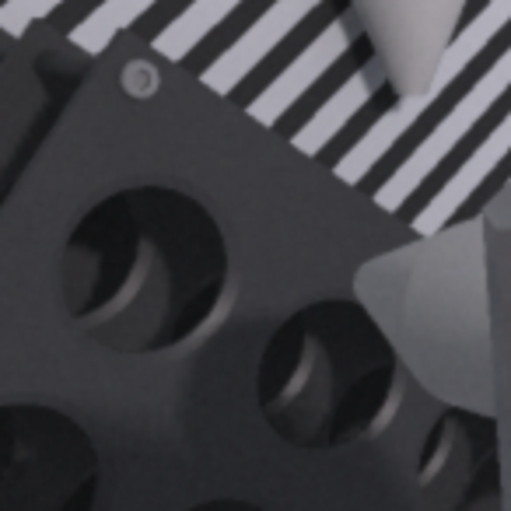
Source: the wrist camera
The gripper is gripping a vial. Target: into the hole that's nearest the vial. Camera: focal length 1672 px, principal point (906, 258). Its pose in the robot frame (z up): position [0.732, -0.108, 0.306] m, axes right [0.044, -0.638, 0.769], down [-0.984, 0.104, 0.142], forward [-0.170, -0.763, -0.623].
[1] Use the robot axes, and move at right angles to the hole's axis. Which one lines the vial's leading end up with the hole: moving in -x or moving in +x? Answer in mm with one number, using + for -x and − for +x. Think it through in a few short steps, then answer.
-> Move down in the image ≈ 7.1 mm, along [-0.93, 0.36, 0.00]
Move away from the camera ≈ 0.4 mm, along [-0.36, -0.93, 0.00]
x: 7.1 × -0.93 + 0.4 × -0.36 = -6.7 mm
=> 6.7

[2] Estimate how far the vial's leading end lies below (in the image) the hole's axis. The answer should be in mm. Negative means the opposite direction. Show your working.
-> Tip at (373, 281), hole at (150, 270)
Gap along the axis ≈ 57.2 mm
Pushed straight in, it lands at (162, 226)
Its miss has a component of 46.3 px up in the image
Scale that way ≈ 6.51 px/mm
Offset = 46.3 / 6.51 = 7.1 mm
=> -7.1

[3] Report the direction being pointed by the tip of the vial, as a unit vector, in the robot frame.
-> [0.03, 0.06, -1.00]

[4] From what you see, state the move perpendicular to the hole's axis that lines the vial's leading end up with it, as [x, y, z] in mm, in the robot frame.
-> [-6.8, 2.2, 0.0]

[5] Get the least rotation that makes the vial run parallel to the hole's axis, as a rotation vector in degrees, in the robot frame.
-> [-4, 2, 0]

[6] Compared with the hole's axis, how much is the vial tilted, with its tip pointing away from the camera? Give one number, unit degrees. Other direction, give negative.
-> -4

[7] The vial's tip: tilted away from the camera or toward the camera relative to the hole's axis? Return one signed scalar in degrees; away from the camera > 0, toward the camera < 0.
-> -4

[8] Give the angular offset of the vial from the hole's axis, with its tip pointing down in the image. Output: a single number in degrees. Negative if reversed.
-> 0

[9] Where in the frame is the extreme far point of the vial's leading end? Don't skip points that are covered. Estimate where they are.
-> (390, 287)

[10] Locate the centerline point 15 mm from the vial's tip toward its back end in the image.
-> (446, 301)

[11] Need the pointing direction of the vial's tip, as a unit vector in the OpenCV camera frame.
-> [-0.81, -0.16, 0.57]

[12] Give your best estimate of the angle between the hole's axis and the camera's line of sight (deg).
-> 28°

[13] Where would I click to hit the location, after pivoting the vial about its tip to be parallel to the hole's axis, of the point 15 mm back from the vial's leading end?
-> (439, 299)
